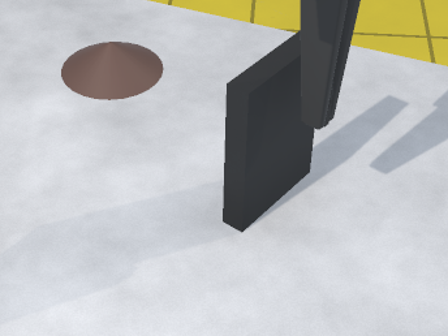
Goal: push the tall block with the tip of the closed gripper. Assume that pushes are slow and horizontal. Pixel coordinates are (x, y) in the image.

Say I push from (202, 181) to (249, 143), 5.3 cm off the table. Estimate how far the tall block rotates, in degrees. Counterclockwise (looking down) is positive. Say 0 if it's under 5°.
0
